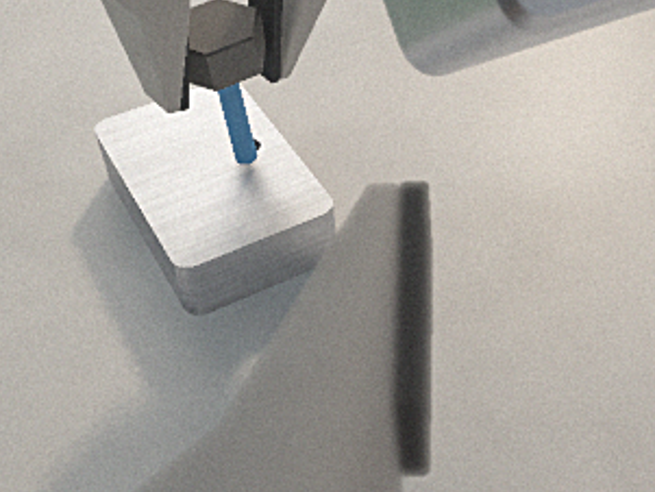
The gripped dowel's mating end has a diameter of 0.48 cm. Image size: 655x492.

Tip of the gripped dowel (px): (246, 157)
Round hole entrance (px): (248, 146)
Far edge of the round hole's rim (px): (247, 139)
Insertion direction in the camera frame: [0.02, 0.73, 0.68]
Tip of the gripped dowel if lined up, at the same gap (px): (247, 140)
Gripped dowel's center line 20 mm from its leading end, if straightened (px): (232, 82)
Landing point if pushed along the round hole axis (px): (247, 163)
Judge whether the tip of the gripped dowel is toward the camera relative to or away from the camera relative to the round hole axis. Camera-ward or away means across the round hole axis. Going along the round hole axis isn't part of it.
Toward
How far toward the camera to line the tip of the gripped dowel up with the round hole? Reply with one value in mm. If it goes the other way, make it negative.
-5.9
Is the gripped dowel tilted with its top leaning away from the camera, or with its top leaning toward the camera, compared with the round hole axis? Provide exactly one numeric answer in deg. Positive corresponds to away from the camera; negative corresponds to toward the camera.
-2
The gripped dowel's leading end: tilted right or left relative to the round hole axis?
Right
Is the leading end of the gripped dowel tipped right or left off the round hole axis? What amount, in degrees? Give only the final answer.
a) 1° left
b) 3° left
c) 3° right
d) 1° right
c
